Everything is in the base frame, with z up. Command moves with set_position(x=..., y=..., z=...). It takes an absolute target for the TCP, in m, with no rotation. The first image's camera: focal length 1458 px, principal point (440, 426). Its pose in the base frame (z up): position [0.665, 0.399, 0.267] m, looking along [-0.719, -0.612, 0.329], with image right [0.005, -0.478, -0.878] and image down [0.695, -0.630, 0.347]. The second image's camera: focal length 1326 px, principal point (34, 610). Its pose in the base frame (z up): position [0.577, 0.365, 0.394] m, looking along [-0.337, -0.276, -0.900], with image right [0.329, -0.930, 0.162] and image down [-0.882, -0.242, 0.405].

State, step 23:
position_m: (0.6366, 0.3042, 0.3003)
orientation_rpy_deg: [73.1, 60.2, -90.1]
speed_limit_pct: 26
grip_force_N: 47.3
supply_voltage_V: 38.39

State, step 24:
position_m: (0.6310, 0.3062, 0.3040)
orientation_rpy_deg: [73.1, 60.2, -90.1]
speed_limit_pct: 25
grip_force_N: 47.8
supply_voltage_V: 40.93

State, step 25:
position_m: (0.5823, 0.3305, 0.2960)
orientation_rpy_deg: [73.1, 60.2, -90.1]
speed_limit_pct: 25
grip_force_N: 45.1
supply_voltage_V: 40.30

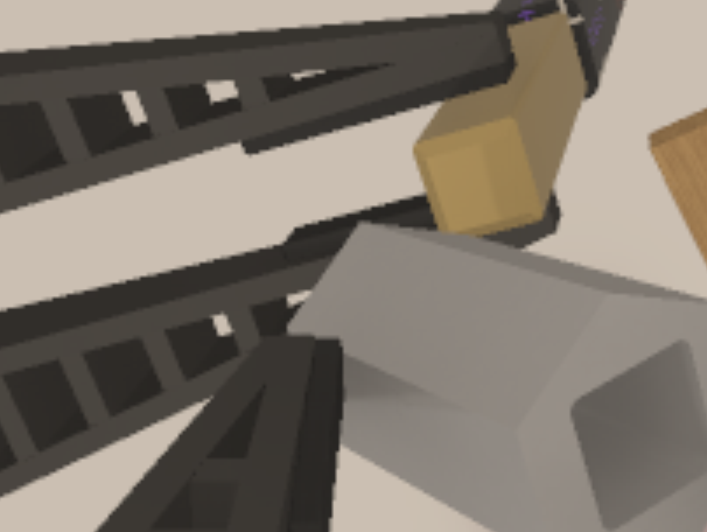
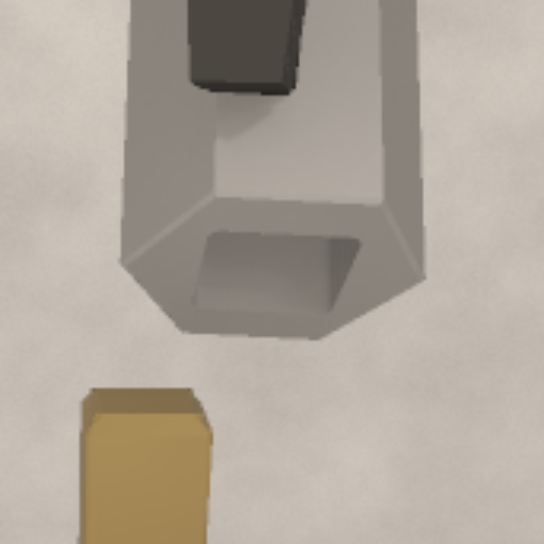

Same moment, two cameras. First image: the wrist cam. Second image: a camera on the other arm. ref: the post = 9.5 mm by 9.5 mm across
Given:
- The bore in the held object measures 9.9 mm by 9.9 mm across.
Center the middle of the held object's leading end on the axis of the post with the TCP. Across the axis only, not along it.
set_position(x=0.5803, y=0.3365, z=0.2873)
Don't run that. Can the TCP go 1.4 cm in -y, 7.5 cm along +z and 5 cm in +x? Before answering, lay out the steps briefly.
Now at (0.5823, 0.3305, 0.2960)
Move by (0.0500, -0.0140, 0.0750)
x: 0.5823 + 0.0500 = 0.6323
y: 0.3305 - 0.0140 = 0.3165
z: 0.2960 + 0.0750 = 0.3710
So: set_position(x=0.6323, y=0.3165, z=0.3710)
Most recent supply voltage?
40.30 V
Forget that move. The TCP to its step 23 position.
set_position(x=0.6366, y=0.3042, z=0.3003)
